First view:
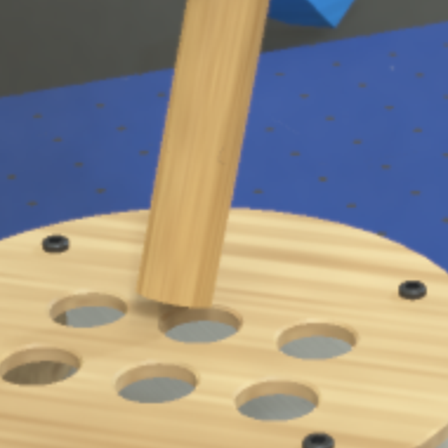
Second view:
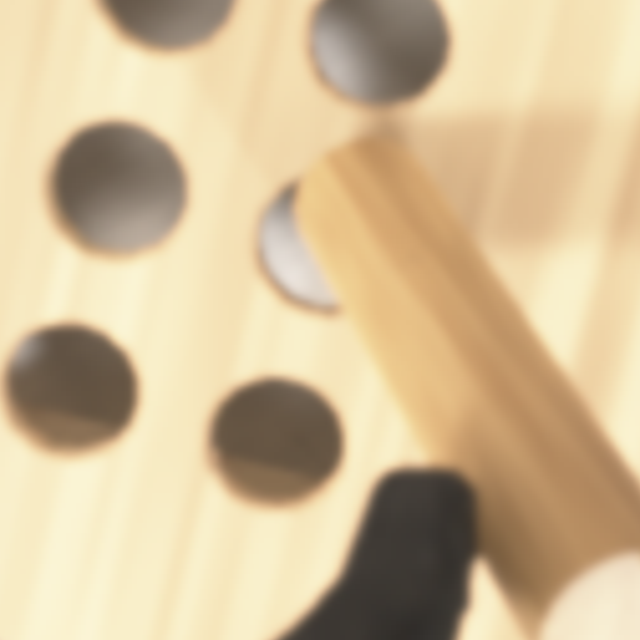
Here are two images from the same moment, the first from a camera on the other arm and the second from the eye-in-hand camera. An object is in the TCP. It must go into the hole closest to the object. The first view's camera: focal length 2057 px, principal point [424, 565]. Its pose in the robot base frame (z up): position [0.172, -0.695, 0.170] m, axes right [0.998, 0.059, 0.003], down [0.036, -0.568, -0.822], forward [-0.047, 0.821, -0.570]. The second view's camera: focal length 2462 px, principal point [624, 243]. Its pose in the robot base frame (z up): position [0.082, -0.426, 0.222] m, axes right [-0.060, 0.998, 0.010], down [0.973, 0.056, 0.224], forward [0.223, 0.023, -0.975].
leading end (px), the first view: [173, 298]
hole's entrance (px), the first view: [200, 322]
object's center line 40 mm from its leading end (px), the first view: [227, 5]
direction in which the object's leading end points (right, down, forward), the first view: [-0.21, 0.94, 0.26]
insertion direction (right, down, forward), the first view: [0.00, 0.82, 0.57]
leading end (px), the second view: [364, 202]
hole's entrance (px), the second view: [327, 245]
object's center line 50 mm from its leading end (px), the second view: [569, 535]
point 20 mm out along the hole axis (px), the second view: [296, 310]
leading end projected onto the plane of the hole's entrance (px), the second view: [366, 196]
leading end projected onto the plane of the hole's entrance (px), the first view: [174, 312]
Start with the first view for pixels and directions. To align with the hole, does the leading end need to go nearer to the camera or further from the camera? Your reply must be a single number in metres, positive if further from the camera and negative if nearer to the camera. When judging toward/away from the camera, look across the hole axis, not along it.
-0.0036
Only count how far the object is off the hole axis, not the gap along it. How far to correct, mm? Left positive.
-3.5 mm
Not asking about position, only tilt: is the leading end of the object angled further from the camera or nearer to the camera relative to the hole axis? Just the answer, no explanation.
nearer
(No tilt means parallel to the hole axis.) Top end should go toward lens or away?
toward
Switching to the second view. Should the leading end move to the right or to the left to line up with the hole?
left
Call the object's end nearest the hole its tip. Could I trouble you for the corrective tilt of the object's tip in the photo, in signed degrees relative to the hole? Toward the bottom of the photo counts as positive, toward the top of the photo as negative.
+12.0°
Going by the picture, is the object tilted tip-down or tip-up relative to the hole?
tip-up
